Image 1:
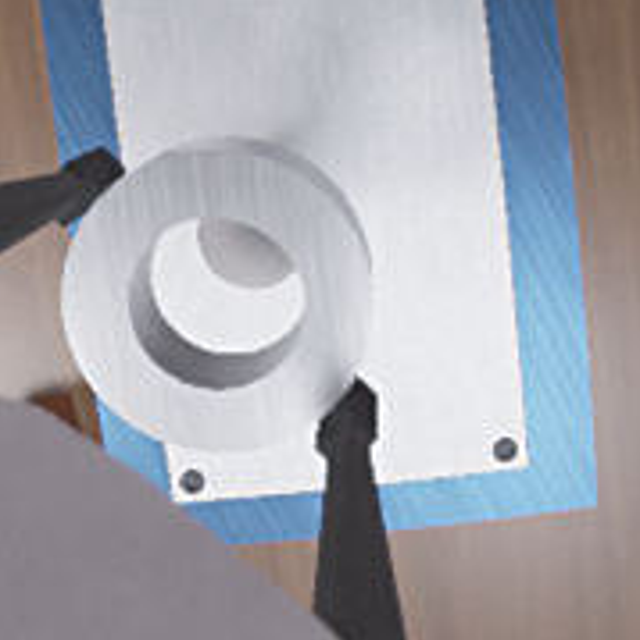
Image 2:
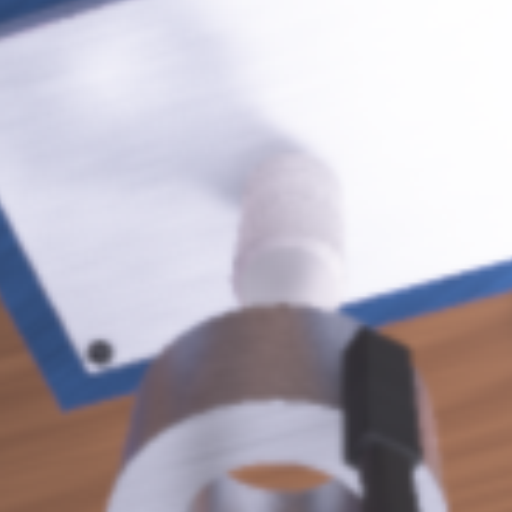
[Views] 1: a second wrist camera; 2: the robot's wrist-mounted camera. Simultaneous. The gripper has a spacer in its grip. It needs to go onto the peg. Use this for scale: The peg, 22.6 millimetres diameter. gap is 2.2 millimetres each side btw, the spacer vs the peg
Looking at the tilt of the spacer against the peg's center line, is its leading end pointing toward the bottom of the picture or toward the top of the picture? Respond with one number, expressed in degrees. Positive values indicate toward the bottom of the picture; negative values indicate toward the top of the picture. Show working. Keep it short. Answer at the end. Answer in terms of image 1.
Leading end at (230, 276)
20 mm back along its center line: (216, 303)
If it were straight, that would be at (215, 303)
The difference has a component of 0.5 px toward the bottom of the picture
At about 6.38 px/mm, that's 0.5 / 6.38 = 0.1 mm
Its tail end leans asin(0.1 / 20) = 0° that way
Final answer: 0

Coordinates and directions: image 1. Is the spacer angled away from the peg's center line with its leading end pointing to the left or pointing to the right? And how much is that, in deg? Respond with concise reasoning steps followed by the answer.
Leading end at (230, 276)
20 mm back along its center line: (216, 303)
If it were straight, that would be at (215, 303)
The difference has a component of 0.6 px to the right
At about 6.54 px/mm, that's 0.6 / 6.54 = 0.1 mm
Its tail end leans asin(0.1 / 20) = 0° that way
Final answer: 0 degrees
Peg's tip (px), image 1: (251, 236)
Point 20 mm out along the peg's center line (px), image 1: (241, 255)
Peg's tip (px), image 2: (289, 287)
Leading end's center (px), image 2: (282, 427)
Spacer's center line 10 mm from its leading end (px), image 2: (280, 475)
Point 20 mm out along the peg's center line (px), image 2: (285, 356)
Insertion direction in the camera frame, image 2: [0.00, -0.39, 0.92]
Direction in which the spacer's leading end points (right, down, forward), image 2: [0.00, -0.38, 0.92]
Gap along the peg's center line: 37.0 mm
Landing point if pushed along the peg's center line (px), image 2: (290, 287)
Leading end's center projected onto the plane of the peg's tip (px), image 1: (251, 237)

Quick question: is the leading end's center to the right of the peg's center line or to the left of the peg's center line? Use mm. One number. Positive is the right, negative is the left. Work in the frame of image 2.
0.2
